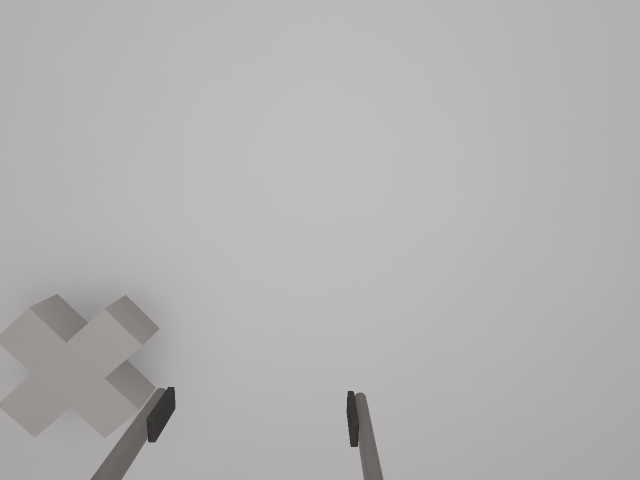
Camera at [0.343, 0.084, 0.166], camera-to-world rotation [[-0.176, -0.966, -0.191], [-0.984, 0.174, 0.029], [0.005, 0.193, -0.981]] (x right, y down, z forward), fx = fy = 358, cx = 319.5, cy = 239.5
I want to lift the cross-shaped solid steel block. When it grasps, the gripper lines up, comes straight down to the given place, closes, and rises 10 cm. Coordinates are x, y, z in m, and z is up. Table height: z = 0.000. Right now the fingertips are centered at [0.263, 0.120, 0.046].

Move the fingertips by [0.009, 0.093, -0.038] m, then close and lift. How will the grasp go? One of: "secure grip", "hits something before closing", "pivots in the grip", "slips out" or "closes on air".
secure grip

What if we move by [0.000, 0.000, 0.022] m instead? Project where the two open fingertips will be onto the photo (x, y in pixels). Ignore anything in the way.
[148, 440] and [352, 445]

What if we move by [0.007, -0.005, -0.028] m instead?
[207, 342] and [350, 346]

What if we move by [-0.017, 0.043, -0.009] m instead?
[92, 436] and [249, 440]

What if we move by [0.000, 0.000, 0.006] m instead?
[169, 407] and [348, 412]

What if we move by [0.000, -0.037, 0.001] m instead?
[273, 382] and [446, 386]
